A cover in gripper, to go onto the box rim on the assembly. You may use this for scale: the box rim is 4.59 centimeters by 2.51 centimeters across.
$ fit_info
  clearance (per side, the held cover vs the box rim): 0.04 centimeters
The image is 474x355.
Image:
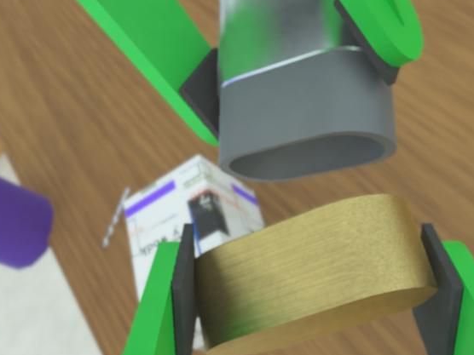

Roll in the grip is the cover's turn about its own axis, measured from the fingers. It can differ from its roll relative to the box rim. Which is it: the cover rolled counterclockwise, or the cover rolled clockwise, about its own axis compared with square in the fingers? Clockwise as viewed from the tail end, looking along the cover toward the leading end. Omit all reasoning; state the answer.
Counterclockwise

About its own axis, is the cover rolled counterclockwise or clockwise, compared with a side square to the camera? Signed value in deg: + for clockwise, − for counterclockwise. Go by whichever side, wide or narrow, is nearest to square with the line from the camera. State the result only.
-19

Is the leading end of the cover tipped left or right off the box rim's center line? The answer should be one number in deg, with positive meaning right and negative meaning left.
-13

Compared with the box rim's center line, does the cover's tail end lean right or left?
Right

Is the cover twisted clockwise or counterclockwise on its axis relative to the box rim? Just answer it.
Clockwise

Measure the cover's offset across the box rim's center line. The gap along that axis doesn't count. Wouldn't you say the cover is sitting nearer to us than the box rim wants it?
Yes

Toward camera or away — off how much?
12 mm toward the camera.

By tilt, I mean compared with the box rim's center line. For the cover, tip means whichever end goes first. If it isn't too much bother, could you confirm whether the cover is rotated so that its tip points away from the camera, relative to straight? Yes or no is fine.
Yes

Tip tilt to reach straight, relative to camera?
5° toward the camera.

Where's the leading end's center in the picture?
(296, 238)

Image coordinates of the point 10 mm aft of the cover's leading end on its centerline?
(308, 283)

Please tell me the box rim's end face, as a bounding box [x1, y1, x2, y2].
[220, 131, 396, 182]

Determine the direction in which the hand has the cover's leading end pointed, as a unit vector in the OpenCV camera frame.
[-0.22, -0.87, 0.44]

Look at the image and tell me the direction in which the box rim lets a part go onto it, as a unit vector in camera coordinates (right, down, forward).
[0.00, -0.93, 0.36]

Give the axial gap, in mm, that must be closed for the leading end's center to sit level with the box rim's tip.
22 mm

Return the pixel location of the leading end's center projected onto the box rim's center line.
(307, 248)

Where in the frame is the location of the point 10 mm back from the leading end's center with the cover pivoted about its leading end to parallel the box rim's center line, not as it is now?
(298, 285)

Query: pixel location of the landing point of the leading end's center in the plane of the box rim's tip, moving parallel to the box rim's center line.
(294, 143)
